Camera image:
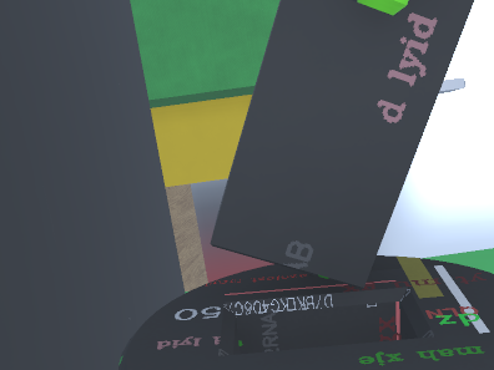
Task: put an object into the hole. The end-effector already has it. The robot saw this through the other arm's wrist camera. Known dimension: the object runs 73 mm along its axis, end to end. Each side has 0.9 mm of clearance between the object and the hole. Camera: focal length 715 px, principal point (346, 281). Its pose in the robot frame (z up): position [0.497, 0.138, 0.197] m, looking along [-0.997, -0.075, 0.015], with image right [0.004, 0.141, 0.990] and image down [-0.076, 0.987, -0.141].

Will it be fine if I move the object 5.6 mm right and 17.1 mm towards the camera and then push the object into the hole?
No. Swing the object's tail end 21.6 degrees left and 2.0 degrees away from the camera, pivoting on its tip. Then make that move, and push it straight in.

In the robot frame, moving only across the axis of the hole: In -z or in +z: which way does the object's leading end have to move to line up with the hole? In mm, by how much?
+z, 5.8 mm

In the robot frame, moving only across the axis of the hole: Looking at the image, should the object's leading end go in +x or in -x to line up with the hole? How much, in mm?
+x, 15.1 mm

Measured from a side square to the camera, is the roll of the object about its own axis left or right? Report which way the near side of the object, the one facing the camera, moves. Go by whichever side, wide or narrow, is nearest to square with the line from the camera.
right

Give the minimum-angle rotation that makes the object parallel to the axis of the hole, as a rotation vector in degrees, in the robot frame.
[20, 9, -2]

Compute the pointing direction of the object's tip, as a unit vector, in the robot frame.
[-0.41, 0.80, -0.44]
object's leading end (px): (287, 252)
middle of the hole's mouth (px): (322, 318)
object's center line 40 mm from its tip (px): (355, 48)
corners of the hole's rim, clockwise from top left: (234, 305), (399, 291), (420, 332), (231, 349)
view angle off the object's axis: 70.4 degrees
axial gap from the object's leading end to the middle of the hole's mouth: 6.8 mm
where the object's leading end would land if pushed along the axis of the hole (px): (289, 285)
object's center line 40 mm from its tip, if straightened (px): (270, 35)
